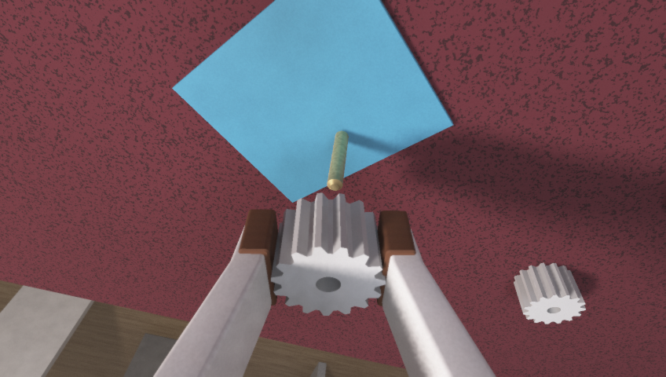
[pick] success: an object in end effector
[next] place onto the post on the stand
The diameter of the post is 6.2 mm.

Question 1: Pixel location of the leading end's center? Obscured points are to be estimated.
(328, 229)
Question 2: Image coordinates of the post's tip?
(334, 187)
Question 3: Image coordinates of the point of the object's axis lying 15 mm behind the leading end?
(328, 265)
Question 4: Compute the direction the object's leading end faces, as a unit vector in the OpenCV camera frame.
[0.00, -0.63, 0.78]
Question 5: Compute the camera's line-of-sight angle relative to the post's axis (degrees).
43
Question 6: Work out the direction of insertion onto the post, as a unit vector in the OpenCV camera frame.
[0.10, -0.67, 0.74]
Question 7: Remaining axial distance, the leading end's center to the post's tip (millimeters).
23 mm
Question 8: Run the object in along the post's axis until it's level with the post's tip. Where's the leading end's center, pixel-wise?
(335, 183)
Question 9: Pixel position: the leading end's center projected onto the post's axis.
(327, 233)
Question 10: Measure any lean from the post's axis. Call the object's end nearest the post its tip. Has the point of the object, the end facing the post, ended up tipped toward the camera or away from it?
Away from it
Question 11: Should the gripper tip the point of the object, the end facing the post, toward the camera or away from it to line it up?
Toward the camera
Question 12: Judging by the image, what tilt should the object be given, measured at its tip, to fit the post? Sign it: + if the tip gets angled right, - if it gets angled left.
6°
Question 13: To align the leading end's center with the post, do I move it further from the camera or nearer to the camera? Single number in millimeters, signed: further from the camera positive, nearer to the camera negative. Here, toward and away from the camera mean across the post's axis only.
2
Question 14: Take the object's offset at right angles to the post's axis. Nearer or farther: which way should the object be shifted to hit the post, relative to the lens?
Farther
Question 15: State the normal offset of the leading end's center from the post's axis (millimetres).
2
